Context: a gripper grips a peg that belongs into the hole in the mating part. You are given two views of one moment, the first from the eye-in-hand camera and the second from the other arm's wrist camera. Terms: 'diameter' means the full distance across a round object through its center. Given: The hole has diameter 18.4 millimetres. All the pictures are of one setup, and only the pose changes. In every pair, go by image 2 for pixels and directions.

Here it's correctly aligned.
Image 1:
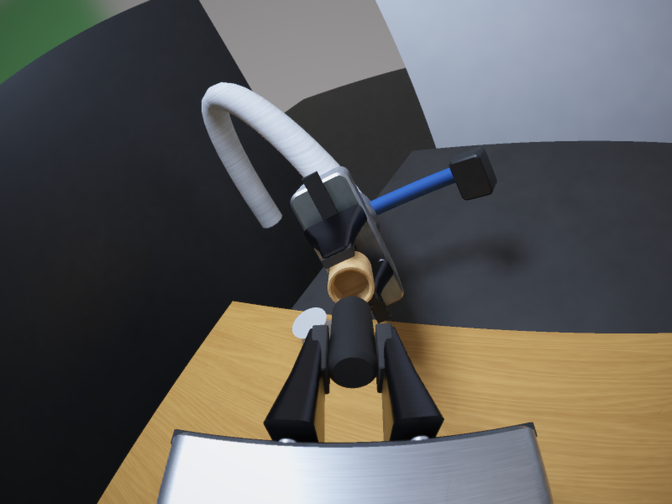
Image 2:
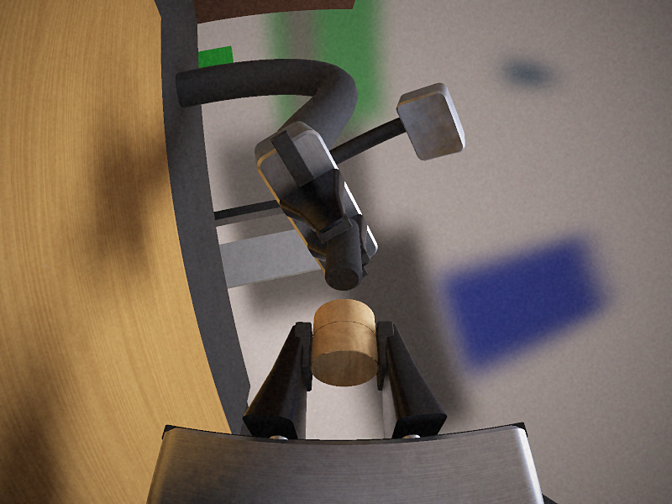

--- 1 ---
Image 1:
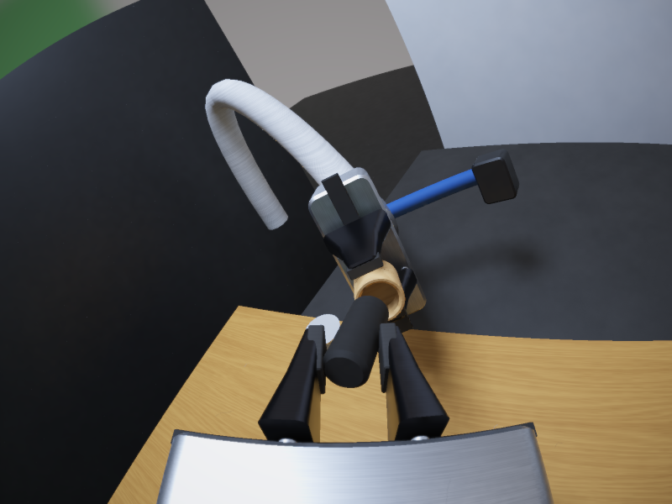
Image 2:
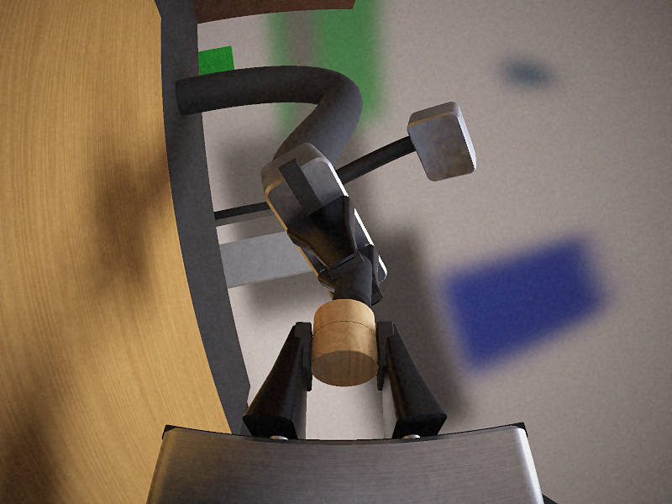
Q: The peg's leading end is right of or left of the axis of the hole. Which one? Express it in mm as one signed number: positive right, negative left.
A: +2.8
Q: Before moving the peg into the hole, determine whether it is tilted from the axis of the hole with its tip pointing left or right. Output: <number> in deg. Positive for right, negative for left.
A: -5.1
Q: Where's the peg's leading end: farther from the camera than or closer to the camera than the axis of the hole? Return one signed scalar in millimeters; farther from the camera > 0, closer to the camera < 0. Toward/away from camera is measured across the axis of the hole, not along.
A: +4.4
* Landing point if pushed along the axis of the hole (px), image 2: (351, 326)
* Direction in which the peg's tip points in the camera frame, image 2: [-0.11, 0.38, -0.92]
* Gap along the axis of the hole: 10.2 mm

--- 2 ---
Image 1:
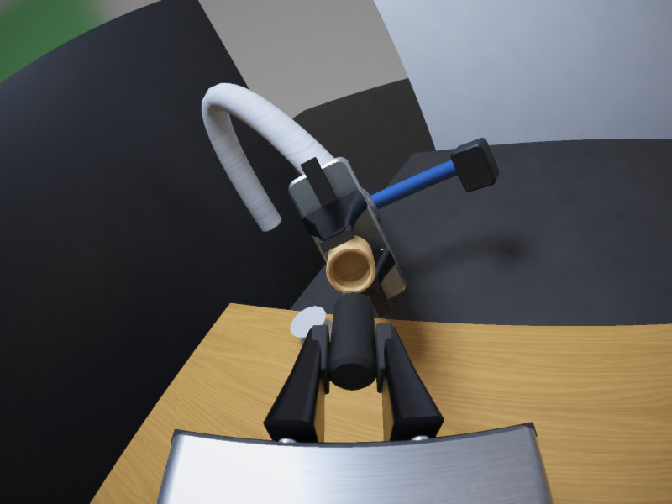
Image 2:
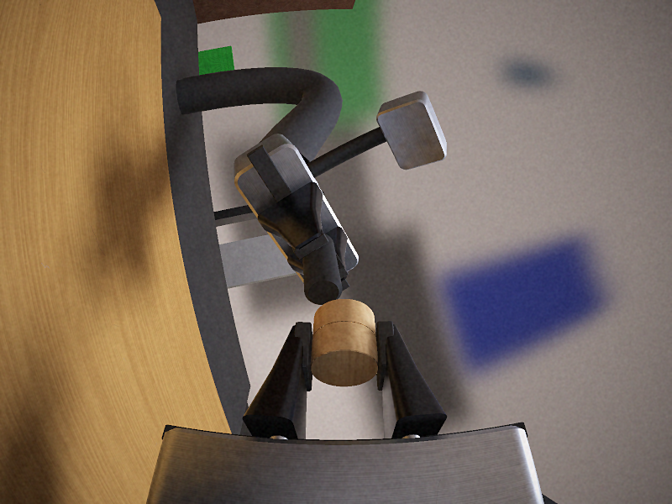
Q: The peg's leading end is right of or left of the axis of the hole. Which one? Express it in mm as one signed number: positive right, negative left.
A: -8.8
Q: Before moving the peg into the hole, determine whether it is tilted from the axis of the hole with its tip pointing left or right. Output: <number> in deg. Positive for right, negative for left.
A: +6.4
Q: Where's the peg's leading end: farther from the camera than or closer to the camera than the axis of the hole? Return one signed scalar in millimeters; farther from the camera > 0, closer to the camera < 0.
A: +3.6
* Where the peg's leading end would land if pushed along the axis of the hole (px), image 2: (321, 324)
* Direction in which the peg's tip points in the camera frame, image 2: [0.10, 0.52, -0.85]
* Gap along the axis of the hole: 18.6 mm

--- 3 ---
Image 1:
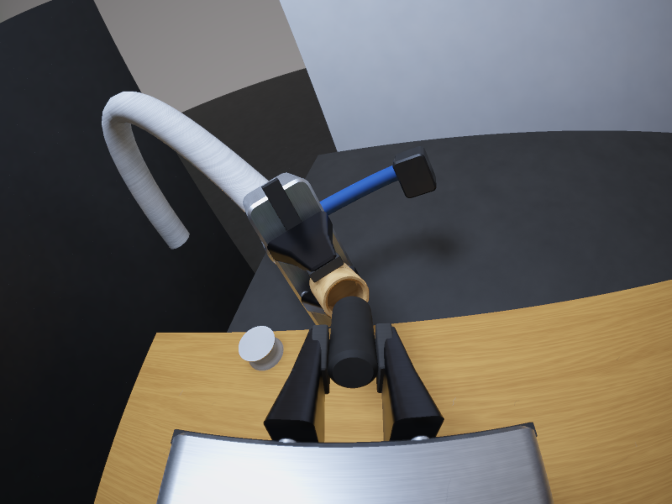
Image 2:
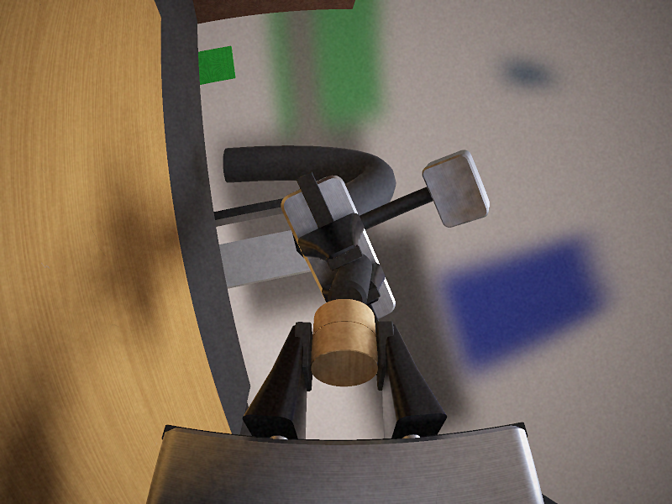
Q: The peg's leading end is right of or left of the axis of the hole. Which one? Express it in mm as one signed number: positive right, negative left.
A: +1.1
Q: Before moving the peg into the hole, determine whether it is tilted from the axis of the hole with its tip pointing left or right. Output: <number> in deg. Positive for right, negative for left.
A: -8.0
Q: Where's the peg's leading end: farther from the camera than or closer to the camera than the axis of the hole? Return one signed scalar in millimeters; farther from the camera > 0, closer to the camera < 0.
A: +2.1
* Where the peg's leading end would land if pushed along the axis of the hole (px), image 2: (347, 322)
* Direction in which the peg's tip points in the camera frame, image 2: [-0.16, 0.30, -0.94]
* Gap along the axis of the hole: 12.7 mm

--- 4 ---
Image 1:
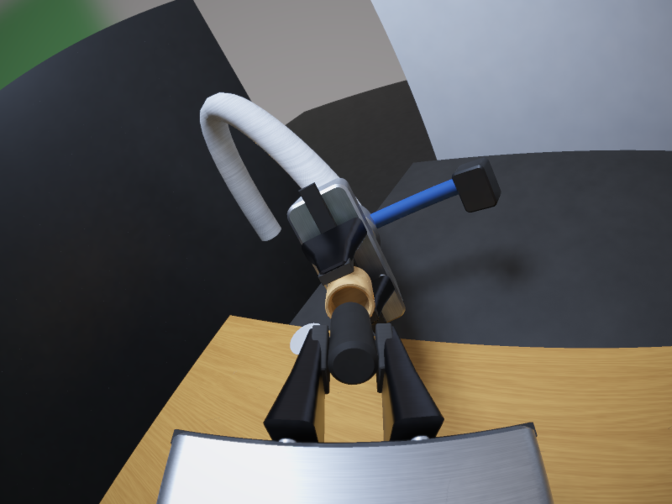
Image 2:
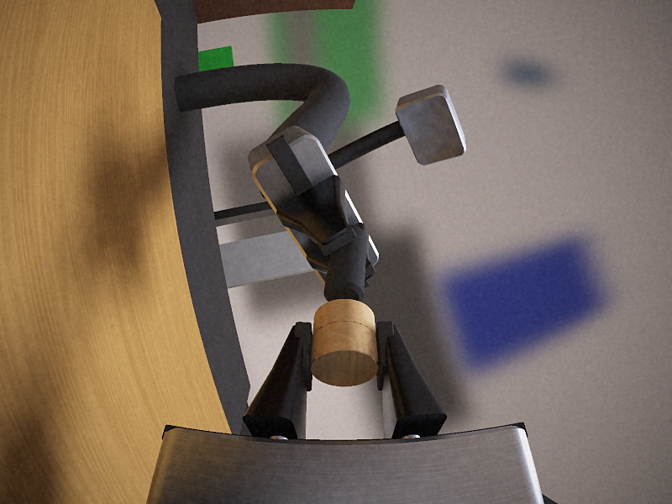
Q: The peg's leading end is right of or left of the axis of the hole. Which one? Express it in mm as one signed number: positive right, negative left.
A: -0.3
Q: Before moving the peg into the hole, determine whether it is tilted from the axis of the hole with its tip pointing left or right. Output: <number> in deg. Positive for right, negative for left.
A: -5.4
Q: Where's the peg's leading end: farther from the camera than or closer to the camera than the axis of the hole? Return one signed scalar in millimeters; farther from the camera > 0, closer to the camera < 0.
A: 0.0
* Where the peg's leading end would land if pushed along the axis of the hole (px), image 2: (343, 319)
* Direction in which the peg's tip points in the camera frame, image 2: [-0.10, 0.65, -0.75]
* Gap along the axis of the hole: 12.2 mm

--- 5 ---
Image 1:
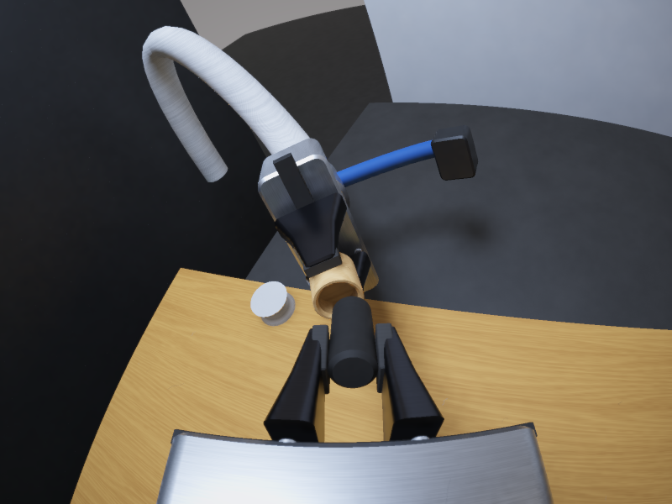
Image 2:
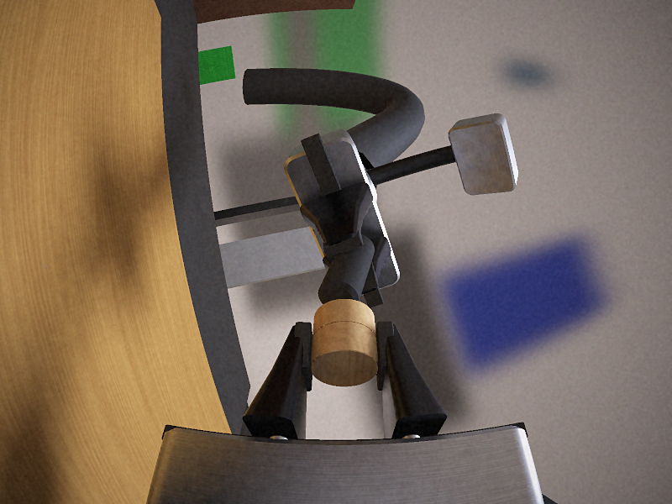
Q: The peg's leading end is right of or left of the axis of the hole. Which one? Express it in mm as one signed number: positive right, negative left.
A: -2.8
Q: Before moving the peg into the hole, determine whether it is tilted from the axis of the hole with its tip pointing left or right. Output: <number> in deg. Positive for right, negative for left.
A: -14.1
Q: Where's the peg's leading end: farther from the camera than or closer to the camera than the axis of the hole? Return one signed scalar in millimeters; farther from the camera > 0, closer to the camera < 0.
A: -3.9
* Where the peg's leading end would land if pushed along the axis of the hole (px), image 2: (336, 312)
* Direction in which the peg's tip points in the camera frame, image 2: [-0.25, 0.52, -0.82]
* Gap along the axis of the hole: 7.0 mm
